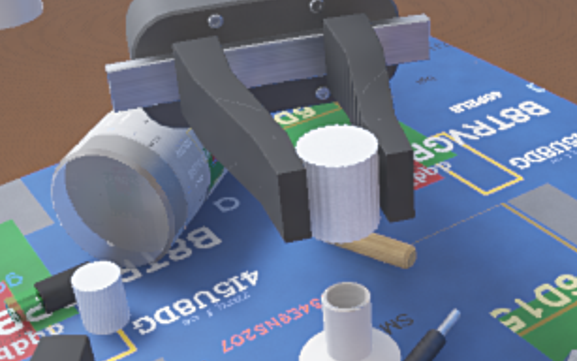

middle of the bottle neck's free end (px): (345, 296)
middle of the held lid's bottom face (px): (341, 220)
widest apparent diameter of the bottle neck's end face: 49 px
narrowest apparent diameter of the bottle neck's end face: 30 px
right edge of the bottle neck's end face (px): (370, 294)
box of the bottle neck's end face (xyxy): [321, 281, 370, 311]
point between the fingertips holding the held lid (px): (348, 196)
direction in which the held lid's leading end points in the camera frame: [0.03, 0.76, 0.65]
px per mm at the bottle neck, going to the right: 3.6
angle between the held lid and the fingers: 93°
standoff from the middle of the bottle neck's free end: 25.5 mm
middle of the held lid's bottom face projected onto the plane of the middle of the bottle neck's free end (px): (346, 296)
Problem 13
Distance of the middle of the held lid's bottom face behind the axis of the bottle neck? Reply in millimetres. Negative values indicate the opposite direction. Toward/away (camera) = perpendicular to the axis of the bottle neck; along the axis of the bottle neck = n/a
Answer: -0.3
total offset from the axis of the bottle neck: 0.3 mm
